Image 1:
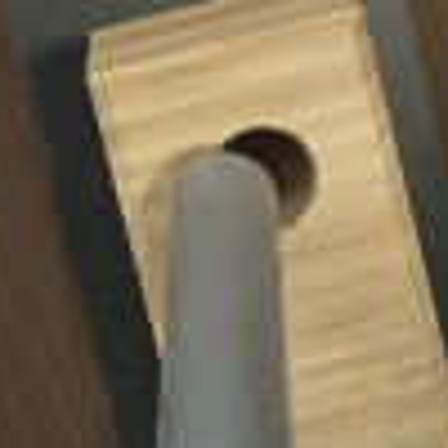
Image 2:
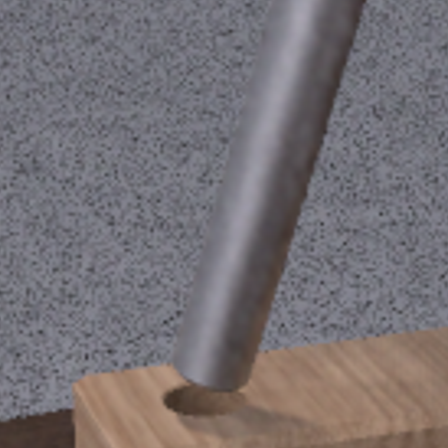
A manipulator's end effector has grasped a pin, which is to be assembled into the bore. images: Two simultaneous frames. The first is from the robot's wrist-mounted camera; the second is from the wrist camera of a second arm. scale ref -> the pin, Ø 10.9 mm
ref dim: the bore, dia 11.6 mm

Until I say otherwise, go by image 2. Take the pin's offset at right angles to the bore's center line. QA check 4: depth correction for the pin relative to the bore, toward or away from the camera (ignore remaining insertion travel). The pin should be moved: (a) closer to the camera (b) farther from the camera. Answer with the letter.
b
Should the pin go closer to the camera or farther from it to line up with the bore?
Farther
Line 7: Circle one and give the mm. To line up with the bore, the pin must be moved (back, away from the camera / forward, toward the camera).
Back, away from the camera, 4.5 mm
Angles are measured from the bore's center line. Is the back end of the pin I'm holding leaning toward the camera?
Yes.
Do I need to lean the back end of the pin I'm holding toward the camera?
No.
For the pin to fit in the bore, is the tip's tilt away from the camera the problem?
Yes
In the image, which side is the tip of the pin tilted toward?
Left
